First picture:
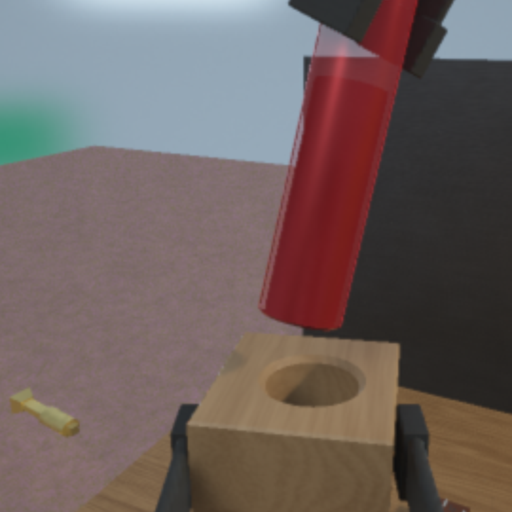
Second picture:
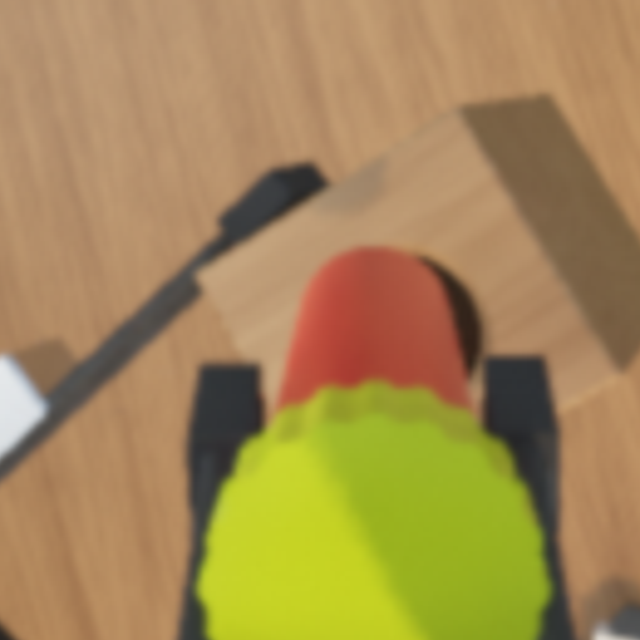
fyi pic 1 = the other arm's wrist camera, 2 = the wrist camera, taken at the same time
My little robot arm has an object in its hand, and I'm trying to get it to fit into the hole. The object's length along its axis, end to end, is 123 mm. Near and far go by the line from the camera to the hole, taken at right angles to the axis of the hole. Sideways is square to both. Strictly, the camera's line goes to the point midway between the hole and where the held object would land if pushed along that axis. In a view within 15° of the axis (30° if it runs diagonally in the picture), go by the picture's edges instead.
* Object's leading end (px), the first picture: [299, 318]
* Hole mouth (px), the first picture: [312, 378]
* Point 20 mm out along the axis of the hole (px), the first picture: [312, 316]
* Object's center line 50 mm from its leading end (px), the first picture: [337, 149]
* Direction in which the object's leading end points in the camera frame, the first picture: [-0.22, 0.97, 0.12]
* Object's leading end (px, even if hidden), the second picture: [374, 320]
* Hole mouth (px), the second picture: [402, 334]
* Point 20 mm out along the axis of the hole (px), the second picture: [369, 355]
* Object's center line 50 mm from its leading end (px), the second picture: [374, 393]
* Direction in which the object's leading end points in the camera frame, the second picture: [-0.01, 0.03, 1.00]
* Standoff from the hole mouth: 18 mm
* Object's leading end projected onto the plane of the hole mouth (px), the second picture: [402, 304]
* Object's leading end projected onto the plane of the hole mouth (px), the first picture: [299, 372]
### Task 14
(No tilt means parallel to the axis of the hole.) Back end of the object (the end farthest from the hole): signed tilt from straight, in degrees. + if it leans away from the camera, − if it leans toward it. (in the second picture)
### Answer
-13.5°
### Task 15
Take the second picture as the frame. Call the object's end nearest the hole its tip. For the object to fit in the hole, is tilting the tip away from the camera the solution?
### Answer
No
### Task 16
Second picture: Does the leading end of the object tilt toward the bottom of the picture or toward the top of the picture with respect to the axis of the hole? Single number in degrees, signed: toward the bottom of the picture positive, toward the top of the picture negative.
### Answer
-10.0
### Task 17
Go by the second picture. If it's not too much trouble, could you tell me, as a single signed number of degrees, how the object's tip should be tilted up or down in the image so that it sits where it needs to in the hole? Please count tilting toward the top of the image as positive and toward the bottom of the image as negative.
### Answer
-10.0°
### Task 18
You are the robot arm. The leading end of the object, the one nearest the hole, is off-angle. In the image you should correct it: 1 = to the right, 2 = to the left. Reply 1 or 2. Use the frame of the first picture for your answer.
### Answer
1
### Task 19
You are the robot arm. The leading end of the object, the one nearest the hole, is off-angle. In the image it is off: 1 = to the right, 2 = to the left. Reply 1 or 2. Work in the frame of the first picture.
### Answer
2
